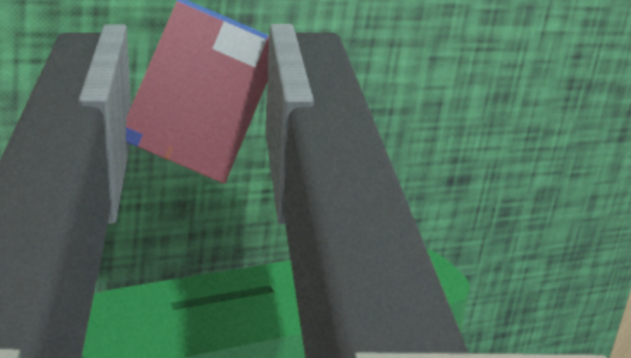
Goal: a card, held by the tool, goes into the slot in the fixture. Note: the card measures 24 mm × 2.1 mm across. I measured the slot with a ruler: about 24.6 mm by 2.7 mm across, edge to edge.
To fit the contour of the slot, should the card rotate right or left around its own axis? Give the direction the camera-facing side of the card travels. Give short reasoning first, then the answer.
Across its leading end, its midline runs from x=117, y=138 to x=224, y=183
Matched to the slot, that would run from x=120, y=140 to x=219, y=180
So it's rolled about 20° left
Answer: right

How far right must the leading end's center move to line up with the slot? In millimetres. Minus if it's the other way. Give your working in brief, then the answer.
Leading end at x=171, y=161, slot at x=223, y=297
Gap along the axis ≈ 35.9 mm
Pushed straight in, it lands at x=166, y=308
Its miss has a component of 56.7 px left
Scale that way ≈ 4.45 px/mm
Offset = 56.7 / 4.45 = 12.7 mm
Answer: +12.7

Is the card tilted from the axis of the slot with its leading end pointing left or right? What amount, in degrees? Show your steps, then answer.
Leading end at x=171, y=161
30 mm back along its center line: x=227, y=28
If it were straight, that would be at x=176, y=19
The difference has a component of 50.9 px right
At about 4.96 px/mm, that's 50.9 / 4.96 = 10.3 mm
Its tail end leans asin(10.3 / 30) = 20° that way, so its leading end points left
Answer: left, 20 degrees

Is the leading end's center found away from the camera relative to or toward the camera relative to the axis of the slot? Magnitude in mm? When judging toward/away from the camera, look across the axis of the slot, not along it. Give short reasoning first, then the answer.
Leading end at x=171, y=161, slot at x=223, y=297
Gap along the axis ≈ 35.9 mm
Pushed straight in, it lands at x=166, y=308
Its miss has a component of 14.6 px toward the camera
Scale that way ≈ 2.79 px/mm
Offset = 14.6 / 2.79 = 5.2 mm
Answer: toward, 5.2 mm

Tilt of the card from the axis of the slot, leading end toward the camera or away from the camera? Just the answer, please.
toward

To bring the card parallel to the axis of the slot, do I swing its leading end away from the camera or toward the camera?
away
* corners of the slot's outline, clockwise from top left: x=170, y=302, x=270, y=285, x=275, y=292, x=173, y=310
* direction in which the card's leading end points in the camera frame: [-0.39, 0.91, -0.11]
